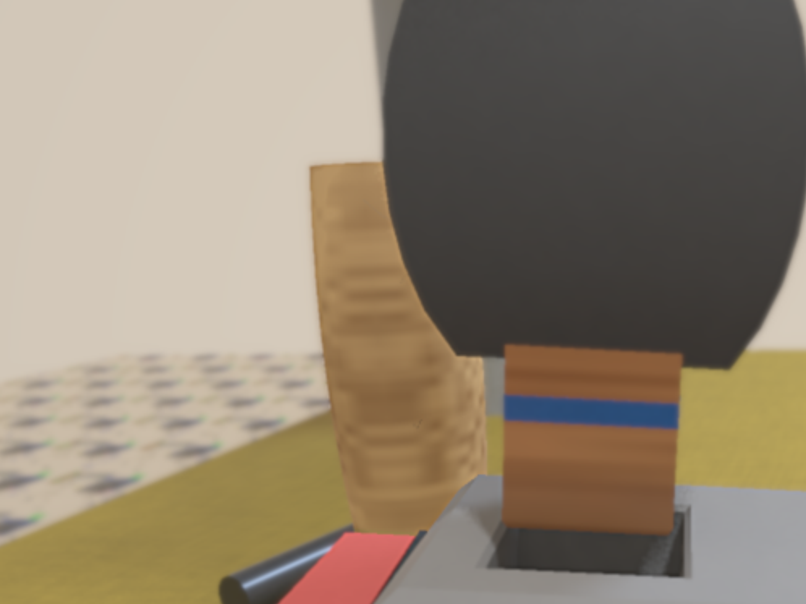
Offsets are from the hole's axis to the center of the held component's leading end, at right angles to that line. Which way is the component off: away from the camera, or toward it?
away
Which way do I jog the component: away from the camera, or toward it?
toward
